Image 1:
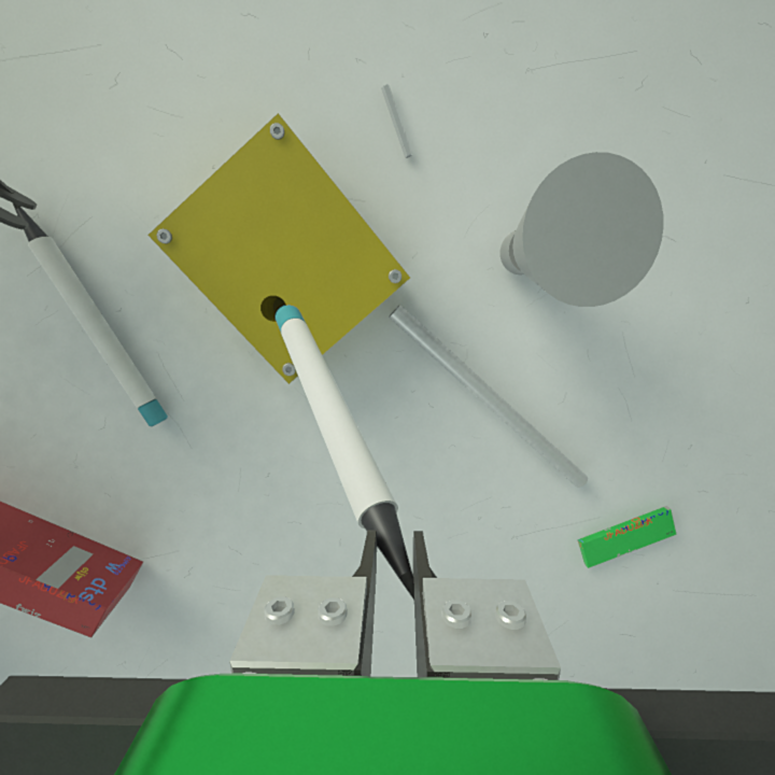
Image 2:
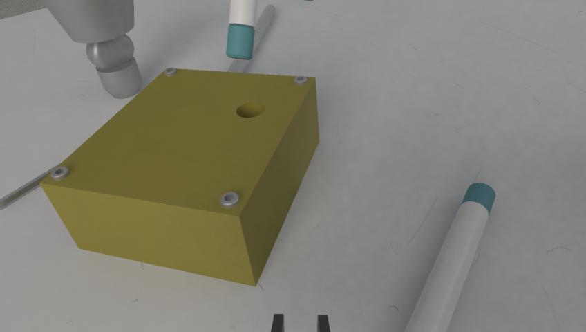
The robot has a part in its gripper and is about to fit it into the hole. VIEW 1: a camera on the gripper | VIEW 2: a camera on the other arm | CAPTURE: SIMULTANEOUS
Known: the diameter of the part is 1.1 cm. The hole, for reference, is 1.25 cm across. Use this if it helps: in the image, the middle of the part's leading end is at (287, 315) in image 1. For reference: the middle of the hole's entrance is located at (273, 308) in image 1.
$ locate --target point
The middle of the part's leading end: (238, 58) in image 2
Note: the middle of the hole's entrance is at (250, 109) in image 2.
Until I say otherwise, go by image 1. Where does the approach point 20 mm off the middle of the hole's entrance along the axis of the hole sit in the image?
(265, 309)
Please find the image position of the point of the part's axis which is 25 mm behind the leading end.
(301, 345)
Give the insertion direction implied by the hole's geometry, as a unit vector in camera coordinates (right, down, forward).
[-0.09, -0.21, 0.97]
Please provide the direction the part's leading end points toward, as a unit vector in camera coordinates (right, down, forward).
[-0.38, -0.59, 0.71]
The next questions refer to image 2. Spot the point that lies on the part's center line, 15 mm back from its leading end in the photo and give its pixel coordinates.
(242, 21)
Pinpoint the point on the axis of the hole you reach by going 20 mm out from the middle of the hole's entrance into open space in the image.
(243, 66)
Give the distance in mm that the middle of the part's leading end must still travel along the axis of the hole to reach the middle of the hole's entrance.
19.5 mm
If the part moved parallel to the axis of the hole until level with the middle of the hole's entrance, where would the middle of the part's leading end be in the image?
(246, 99)
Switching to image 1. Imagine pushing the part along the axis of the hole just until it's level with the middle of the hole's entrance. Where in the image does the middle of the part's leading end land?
(293, 314)
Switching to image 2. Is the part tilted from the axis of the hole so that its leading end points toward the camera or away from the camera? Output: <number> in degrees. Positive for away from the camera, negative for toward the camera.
-28
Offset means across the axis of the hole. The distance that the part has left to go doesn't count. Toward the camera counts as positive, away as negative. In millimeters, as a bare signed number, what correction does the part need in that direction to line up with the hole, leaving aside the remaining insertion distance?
9.6
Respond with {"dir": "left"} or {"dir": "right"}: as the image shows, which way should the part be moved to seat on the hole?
{"dir": "right"}
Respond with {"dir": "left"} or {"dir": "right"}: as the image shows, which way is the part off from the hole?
{"dir": "left"}
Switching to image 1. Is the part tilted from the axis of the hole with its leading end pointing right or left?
Left
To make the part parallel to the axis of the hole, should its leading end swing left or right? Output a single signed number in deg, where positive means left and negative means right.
-18
